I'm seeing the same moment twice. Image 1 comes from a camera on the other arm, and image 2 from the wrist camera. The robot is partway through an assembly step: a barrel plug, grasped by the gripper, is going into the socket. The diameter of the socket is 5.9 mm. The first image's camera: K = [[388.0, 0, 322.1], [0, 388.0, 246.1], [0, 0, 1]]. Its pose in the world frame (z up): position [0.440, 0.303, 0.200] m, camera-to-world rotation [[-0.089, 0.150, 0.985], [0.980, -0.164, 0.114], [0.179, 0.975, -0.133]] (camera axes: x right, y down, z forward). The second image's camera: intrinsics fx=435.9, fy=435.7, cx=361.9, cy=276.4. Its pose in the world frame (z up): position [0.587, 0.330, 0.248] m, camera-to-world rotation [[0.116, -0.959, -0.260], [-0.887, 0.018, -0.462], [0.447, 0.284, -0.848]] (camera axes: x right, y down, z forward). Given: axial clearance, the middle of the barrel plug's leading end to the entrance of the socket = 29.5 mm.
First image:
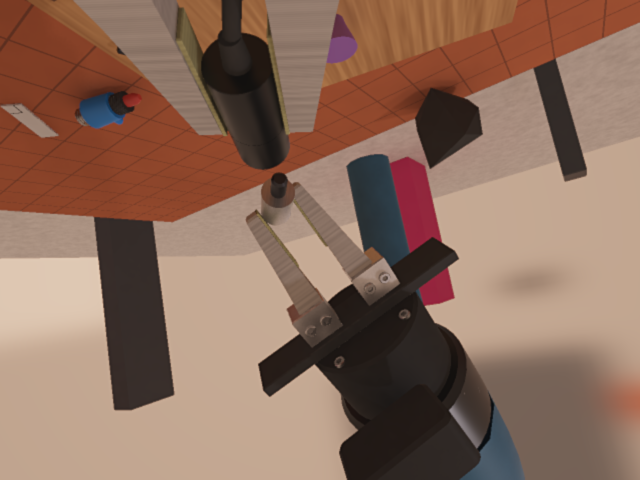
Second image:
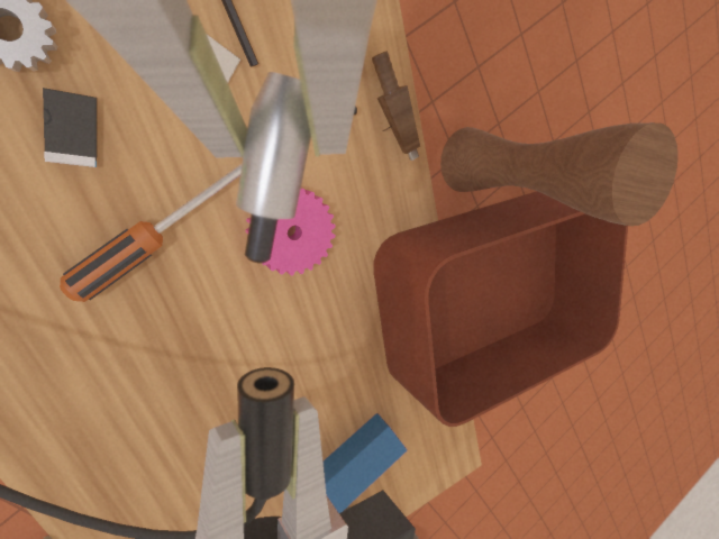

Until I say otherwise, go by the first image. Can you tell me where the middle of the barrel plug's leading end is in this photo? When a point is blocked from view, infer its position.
(279,178)
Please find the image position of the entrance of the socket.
(263,145)
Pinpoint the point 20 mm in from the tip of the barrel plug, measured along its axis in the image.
(277,201)
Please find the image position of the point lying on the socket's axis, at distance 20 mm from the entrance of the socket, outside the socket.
(274,178)
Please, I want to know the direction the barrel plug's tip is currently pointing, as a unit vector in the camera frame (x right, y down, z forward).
[0.15, -0.27, -0.95]
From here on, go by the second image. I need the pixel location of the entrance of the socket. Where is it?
(266,383)
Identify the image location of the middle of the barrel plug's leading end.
(257,260)
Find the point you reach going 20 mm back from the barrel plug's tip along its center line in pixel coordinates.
(273,166)
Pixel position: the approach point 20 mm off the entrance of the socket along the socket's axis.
(266,307)
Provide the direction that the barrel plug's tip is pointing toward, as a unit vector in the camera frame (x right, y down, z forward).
[-0.24, 0.92, 0.31]
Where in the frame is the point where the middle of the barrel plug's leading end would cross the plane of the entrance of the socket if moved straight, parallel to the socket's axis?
(257,374)
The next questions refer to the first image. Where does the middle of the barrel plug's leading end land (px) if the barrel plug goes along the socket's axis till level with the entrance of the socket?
(265,130)
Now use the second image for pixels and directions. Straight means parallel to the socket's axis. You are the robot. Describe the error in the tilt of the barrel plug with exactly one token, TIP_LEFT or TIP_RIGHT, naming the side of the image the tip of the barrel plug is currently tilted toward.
TIP_LEFT
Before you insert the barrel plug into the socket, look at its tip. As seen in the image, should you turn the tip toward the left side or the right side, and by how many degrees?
The right side, 9 degrees
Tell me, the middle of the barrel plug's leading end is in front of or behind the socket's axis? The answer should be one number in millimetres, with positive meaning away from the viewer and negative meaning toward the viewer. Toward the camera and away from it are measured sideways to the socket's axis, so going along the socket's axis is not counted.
3.7
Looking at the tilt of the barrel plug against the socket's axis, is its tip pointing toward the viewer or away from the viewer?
toward
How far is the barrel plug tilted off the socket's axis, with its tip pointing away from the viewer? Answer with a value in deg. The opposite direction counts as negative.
-2
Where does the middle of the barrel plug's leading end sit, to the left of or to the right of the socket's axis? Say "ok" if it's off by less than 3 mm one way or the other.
ok
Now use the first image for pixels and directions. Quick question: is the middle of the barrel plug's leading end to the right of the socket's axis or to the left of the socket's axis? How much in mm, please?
1.5 mm right
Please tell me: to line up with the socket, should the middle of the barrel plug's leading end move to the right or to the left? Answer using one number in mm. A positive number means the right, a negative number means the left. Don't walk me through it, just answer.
-1.5
